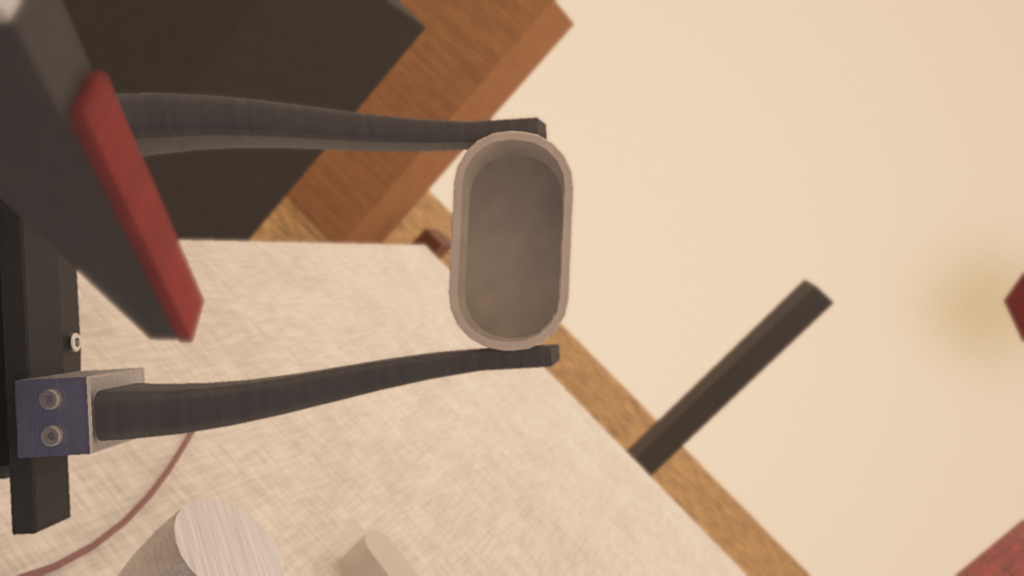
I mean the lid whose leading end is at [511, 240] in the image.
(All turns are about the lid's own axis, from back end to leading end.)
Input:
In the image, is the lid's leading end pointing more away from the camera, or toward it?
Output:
toward

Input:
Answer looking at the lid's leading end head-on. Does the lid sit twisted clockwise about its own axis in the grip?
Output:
yes

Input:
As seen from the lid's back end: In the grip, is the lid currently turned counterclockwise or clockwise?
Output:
counterclockwise

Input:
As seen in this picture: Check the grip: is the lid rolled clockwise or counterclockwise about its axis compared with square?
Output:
clockwise
